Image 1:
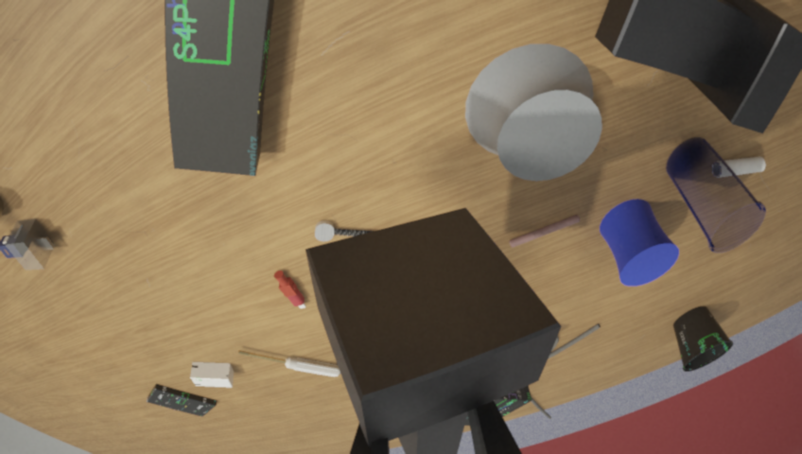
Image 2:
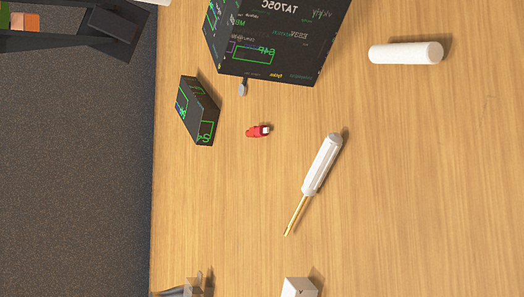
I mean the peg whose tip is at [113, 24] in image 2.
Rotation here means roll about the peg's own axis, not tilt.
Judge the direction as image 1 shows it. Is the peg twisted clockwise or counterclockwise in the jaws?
counterclockwise
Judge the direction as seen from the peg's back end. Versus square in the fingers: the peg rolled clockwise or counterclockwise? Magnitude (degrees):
counterclockwise, 20°
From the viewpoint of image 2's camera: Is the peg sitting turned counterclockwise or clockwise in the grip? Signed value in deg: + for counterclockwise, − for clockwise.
-20
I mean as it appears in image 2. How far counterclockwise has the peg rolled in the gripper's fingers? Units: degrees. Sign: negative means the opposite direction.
-20
